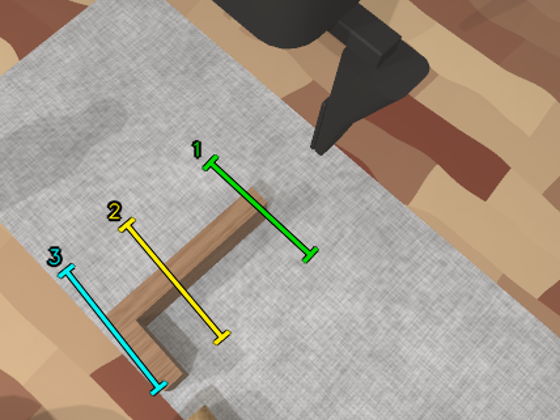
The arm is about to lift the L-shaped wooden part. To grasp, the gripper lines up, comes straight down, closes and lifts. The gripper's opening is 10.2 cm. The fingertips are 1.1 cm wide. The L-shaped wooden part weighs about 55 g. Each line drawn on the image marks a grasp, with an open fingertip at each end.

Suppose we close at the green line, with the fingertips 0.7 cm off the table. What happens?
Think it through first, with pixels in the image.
Open fingertips: [210, 162] and [310, 254]
Way in: clear.
The fingers overlap it by 2.6 cm from their tips.
Width at the pads: 1.5 cm
Once gripped, the pads press on it head-on.
Weight: about 55 g
Center of mass: [180, 288], 8.0 cm horizontally from the middle of where it's gripped
The pads can hold that.
Answer: It's held firmly, and lifts cleanly.
